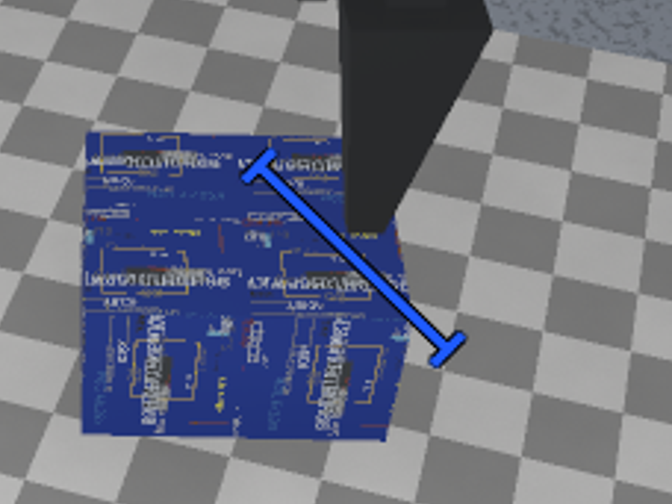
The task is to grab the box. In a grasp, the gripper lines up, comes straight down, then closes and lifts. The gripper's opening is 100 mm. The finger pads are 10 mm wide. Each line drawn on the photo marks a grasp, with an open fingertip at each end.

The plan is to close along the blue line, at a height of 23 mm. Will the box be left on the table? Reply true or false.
true
